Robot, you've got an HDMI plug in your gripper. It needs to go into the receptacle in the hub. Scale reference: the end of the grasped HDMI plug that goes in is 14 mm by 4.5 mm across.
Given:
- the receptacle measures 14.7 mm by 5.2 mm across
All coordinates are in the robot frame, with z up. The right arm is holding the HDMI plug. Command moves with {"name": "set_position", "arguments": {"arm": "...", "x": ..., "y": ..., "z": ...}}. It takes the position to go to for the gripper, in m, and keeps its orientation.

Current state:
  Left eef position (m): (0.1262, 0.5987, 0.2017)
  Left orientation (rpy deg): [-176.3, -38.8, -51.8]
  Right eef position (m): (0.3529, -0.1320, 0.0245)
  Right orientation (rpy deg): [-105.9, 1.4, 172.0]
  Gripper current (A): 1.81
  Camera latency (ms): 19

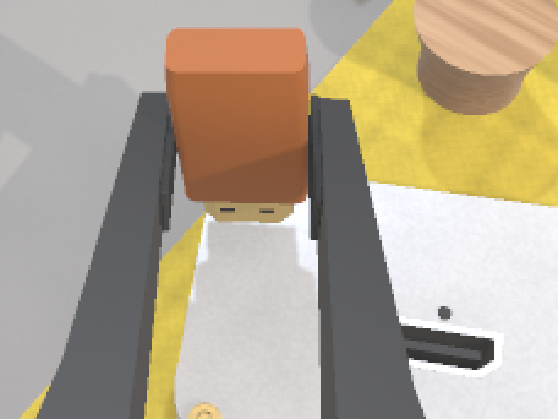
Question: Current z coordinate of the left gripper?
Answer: 0.2017
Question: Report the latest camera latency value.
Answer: 19 ms
